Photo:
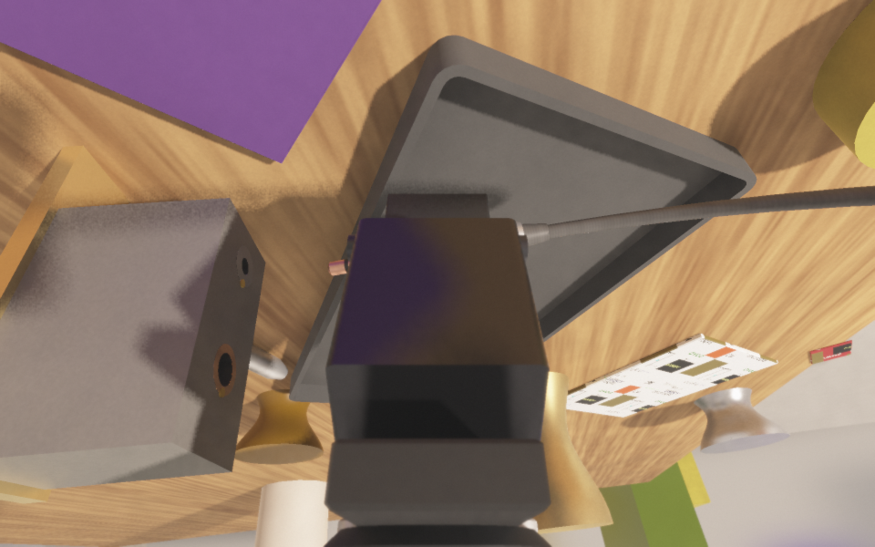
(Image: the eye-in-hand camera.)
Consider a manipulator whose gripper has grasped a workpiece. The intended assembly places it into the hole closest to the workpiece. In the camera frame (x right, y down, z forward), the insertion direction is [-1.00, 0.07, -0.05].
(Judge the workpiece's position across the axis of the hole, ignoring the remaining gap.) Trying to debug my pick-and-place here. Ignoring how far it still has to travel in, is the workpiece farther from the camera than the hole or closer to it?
Farther
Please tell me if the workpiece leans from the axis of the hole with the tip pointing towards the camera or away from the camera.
Away
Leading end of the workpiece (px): [329, 269]
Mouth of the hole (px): [245, 266]
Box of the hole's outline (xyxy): [241, 257, 248, 275]
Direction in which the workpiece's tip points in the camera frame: [-0.98, 0.17, 0.06]
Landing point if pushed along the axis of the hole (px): [247, 274]
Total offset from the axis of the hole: 2.3 mm
